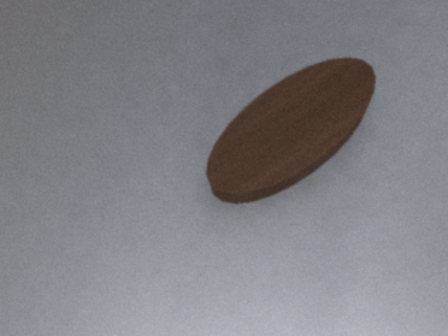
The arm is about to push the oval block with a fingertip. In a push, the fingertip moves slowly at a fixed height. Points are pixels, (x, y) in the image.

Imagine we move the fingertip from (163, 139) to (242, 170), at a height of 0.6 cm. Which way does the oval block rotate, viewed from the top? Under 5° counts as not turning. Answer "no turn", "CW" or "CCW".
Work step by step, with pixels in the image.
In the image, it goes mostly right.
The center of mass is at (290, 132). Projected to the push's height, it's at (289, 136).
The push's line passes below the center of mass.
Pushing right, below the center of mass, turns it counterclockwise.
Answer: CCW
